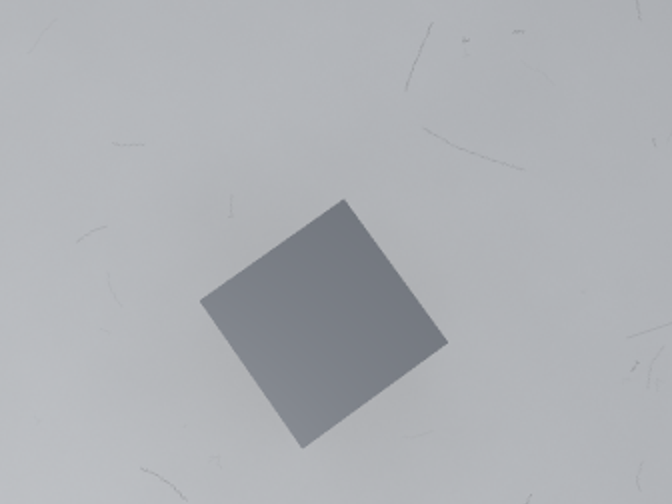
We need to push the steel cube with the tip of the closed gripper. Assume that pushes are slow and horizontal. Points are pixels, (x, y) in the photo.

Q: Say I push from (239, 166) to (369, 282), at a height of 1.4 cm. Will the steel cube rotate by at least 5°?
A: Yes
